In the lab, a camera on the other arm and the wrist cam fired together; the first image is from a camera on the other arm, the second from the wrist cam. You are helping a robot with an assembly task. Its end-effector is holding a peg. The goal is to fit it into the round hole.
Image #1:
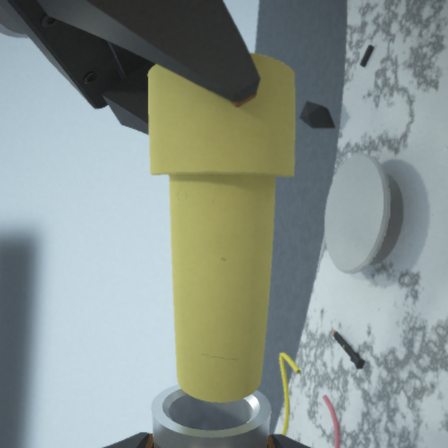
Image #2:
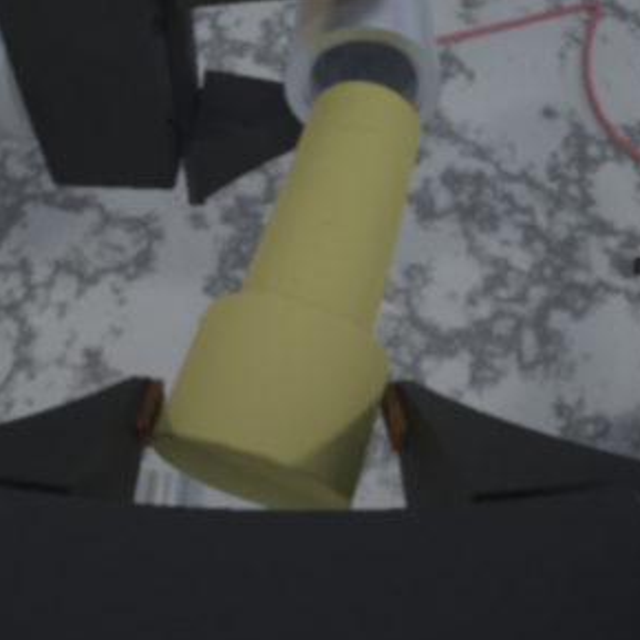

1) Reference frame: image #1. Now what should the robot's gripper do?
Tilt the peg's rear end 11.2° away from the viewer, pivoting on its tip. Shift the peg 2.5 mm to the left and 0.9 mm toward the viewer. Then push it straight in.
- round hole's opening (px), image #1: (211, 404)
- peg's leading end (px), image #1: (219, 376)
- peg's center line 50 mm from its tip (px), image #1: (222, 217)
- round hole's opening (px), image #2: (363, 90)
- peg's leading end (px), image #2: (365, 125)
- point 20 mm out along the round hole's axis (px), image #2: (362, 147)
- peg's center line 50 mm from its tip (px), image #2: (312, 295)
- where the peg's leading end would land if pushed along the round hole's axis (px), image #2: (365, 98)
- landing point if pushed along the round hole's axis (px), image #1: (218, 403)
